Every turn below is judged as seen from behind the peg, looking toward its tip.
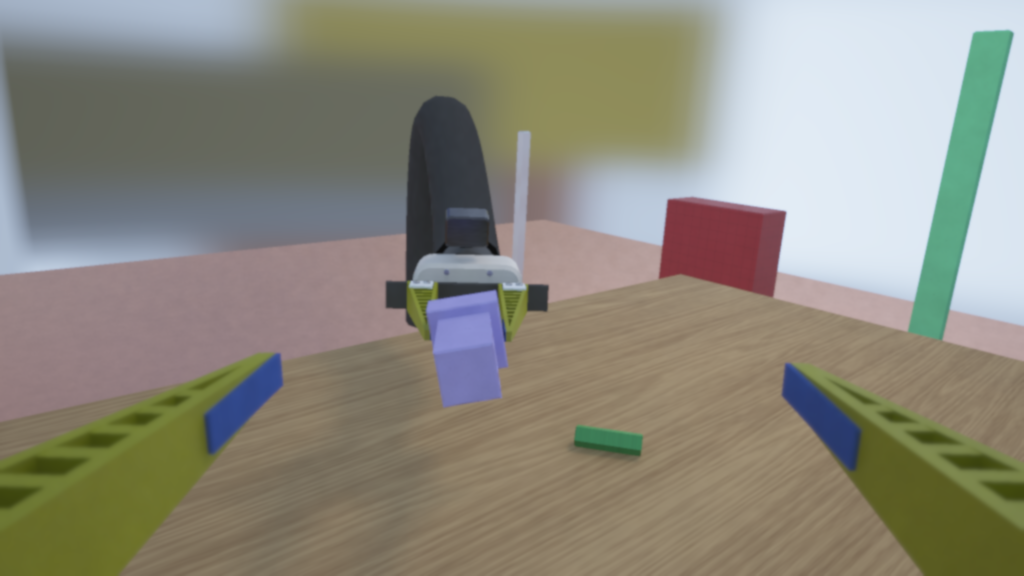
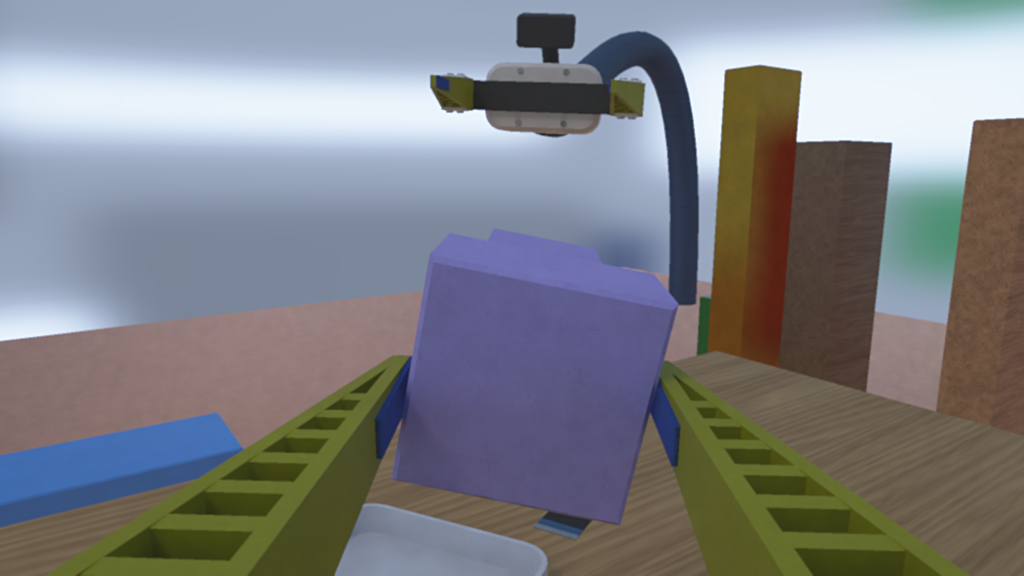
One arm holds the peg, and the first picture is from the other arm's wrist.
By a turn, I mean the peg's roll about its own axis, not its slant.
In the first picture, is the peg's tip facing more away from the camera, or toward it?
Toward
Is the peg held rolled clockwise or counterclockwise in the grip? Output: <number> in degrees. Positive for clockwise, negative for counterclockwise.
11
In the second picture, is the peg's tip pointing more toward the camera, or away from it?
Away
